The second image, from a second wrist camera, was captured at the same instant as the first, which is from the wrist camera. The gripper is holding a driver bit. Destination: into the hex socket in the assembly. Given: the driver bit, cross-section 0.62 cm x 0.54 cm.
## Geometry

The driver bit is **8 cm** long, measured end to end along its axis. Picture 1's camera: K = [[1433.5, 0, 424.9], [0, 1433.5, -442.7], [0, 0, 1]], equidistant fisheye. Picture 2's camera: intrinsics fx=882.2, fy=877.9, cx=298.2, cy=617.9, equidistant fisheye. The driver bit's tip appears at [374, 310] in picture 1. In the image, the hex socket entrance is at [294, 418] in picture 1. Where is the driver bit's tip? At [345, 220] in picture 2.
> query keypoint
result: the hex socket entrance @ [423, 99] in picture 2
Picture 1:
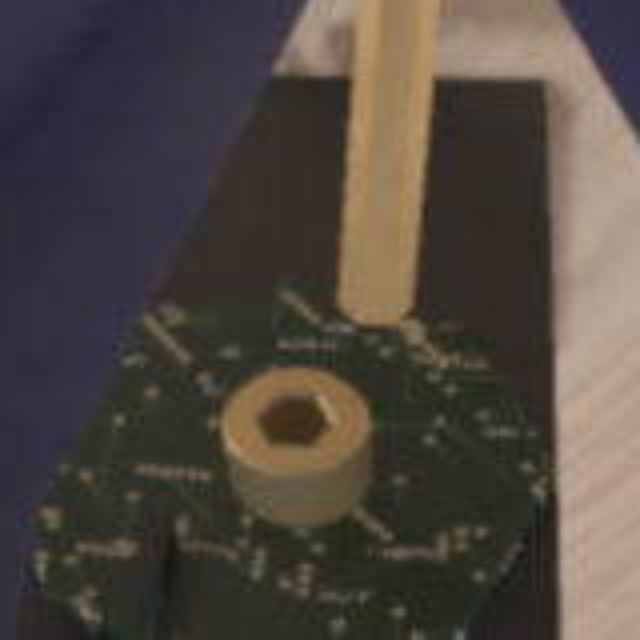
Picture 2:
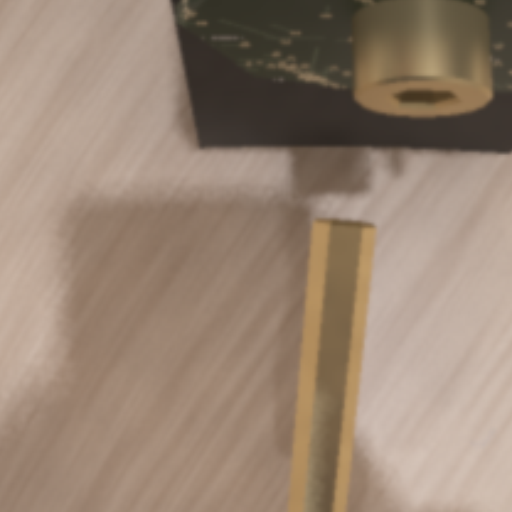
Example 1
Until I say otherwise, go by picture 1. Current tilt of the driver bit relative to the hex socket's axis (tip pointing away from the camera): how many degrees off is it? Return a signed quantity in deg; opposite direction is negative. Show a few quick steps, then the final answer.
If it were straight, the driver bit would be seen about 43° from end-on
It's seen about 55° from end-on
Its rear end leans 55 - 43 = 12° further from the camera, so its tip points nearer to the camera
=> -12
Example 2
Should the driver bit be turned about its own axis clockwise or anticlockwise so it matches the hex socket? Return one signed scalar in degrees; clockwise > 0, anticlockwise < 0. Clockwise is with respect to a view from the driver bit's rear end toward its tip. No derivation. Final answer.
+3
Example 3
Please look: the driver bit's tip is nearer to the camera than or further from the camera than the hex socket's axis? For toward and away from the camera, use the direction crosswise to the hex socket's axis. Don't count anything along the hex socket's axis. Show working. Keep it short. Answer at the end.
Picture 1: tip at [374, 310], hex socket at [294, 418]
Picture 2: tip at [345, 220], hex socket at [423, 99]
Let g be the gap along the axis, d the offset away from picture 1's camera, and s the offset to the right in picture 1
s ≈ 7.7 mm
In picture 1 it looks 8.8 mm out along the axis: 0.63 g + 0.78 d - 0.04 s = 8.8
In picture 2 it looks 11.9 mm out along the axis: 0.96 g + 0.29 d - 0.01 s = 11.9
Solving: g = 11.8 mm, d = 2.1 mm
=> Further
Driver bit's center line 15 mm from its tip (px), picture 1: [386, 162]
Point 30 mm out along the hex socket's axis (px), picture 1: [266, 180]
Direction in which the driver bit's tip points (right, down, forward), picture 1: [-0.08, 0.99, 0.08]
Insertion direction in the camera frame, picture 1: [0.02, 0.96, 0.29]
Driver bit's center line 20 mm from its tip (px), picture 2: [326, 413]
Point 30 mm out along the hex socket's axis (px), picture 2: [428, 403]
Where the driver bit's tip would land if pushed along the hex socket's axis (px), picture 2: [342, 106]
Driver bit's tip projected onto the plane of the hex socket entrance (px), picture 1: [379, 394]
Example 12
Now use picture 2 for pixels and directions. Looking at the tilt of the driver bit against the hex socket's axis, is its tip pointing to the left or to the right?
Right
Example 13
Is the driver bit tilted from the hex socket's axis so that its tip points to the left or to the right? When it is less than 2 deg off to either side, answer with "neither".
Right
